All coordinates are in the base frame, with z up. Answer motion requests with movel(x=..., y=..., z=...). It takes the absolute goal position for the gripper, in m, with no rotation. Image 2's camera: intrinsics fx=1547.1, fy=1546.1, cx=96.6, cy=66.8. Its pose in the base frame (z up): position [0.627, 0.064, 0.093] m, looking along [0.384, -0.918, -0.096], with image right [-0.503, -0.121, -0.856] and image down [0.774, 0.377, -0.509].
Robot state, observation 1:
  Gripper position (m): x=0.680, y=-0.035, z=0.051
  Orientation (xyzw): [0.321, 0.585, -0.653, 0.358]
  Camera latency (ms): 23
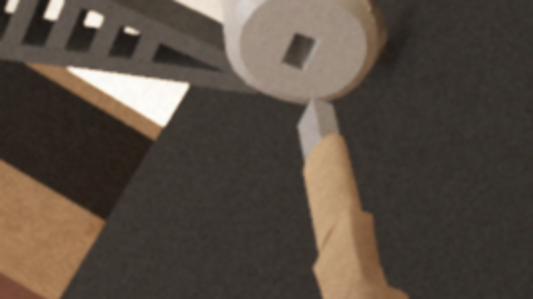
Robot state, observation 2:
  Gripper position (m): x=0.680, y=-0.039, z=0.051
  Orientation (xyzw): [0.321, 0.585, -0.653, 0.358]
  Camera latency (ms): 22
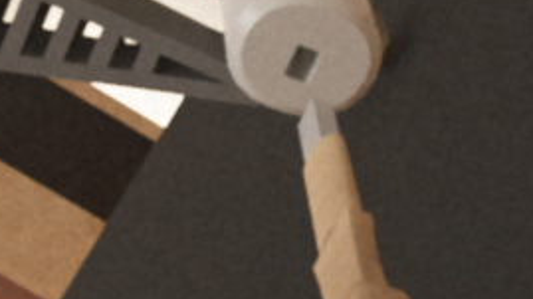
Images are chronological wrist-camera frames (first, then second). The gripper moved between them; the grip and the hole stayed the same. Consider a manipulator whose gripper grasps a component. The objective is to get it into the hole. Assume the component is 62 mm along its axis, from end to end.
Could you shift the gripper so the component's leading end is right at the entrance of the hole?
movel(x=0.680, y=-0.051, z=0.052)
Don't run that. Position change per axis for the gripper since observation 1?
x=0.000, y=-0.004, z=0.000
